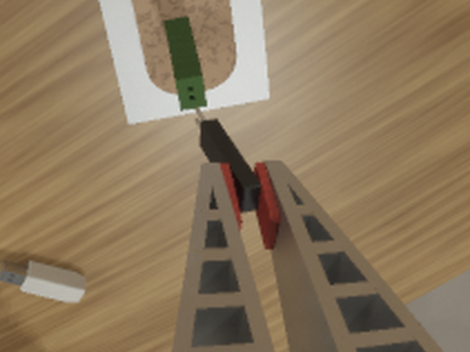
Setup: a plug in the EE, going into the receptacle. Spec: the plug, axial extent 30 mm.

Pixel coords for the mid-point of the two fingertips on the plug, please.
(239, 177)

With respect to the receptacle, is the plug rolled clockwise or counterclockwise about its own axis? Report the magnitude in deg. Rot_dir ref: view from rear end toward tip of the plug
Unclear from this view: probably between 46° clockwise and 1° clockwise. I'd look again from closer, or from another side.

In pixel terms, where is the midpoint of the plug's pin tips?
(196, 114)

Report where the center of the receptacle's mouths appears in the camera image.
(191, 93)

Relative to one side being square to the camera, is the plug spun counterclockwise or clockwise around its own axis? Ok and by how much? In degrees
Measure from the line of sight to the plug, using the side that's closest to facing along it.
Hard to tell from this view: somewhere between 41° clockwise and 4° counterclockwise. A closer look or another angle would help.

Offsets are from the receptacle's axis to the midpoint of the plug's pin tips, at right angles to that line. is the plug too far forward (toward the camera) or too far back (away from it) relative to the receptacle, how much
too far forward, 0.9 mm

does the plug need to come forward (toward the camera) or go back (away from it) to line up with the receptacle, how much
back, 0.9 mm

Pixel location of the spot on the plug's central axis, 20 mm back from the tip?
(231, 168)

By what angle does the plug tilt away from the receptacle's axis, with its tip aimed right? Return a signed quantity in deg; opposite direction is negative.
-13

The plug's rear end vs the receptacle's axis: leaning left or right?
Right

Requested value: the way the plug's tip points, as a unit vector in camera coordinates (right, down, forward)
[-0.25, -0.48, 0.84]

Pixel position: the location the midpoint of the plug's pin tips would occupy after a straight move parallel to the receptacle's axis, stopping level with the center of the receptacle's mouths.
(191, 90)

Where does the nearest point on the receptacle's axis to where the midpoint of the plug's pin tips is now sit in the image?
(196, 117)

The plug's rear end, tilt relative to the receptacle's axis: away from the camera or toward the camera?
Toward
